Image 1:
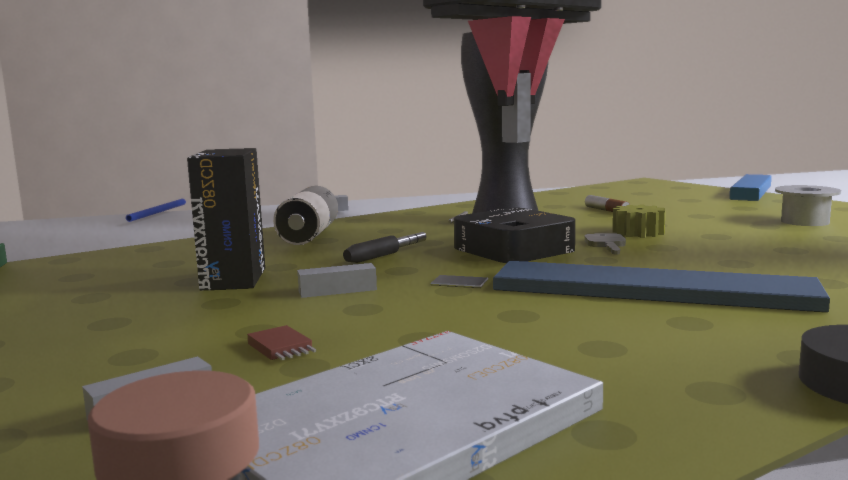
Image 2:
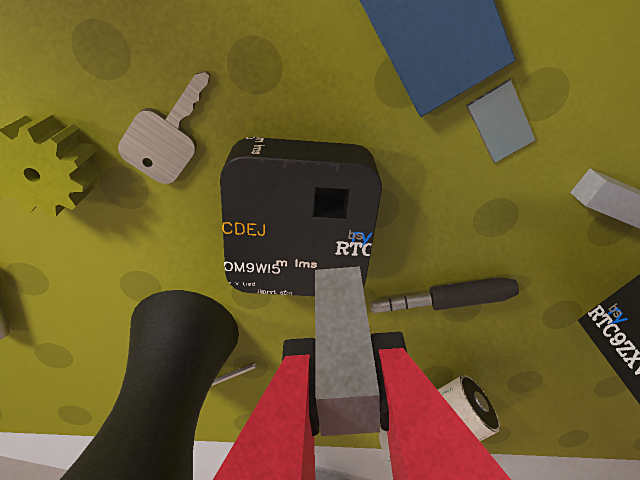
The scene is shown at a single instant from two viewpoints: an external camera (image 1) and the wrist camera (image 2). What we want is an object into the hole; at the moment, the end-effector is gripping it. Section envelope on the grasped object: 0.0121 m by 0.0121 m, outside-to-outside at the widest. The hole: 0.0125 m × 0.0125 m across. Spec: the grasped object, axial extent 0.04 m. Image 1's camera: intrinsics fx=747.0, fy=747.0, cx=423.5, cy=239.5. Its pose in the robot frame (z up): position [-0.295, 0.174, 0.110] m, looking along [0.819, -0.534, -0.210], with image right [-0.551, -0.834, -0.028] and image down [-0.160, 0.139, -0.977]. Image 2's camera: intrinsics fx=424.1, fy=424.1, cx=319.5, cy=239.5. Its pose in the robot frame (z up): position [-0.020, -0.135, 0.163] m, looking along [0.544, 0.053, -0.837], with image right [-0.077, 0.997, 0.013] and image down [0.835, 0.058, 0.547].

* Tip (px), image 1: (516, 141)
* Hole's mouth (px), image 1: (514, 223)
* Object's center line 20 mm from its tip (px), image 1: (516, 108)
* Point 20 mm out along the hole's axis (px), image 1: (514, 191)
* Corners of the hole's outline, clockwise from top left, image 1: (500, 223), (515, 220), (529, 223), (513, 226)
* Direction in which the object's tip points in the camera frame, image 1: [0.03, 0.98, 0.21]
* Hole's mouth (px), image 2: (331, 204)
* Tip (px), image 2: (338, 285)
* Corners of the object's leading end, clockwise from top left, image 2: (314, 269), (359, 266), (361, 300), (318, 303)
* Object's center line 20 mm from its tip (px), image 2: (342, 339)
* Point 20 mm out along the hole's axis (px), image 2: (333, 232)
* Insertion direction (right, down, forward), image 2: [-0.01, -0.55, 0.84]
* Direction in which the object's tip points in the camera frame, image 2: [-0.01, -0.55, 0.83]
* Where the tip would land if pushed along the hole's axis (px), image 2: (331, 199)
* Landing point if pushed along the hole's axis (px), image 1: (516, 223)
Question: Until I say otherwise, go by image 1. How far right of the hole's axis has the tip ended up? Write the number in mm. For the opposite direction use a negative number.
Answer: 1.2
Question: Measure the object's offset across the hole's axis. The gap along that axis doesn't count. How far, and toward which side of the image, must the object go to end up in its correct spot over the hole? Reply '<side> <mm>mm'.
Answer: left 1.2mm
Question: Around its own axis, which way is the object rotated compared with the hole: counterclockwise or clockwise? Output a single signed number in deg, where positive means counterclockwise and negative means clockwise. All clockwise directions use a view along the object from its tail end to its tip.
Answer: 9
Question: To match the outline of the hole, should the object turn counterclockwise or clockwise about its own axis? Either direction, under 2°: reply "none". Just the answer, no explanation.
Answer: Clockwise
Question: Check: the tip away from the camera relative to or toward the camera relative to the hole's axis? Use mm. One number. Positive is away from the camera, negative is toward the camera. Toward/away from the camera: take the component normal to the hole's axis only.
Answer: -1.5
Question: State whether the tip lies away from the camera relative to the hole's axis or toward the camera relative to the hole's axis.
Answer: Toward
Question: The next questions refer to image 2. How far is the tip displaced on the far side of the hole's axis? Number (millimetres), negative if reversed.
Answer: -1.9
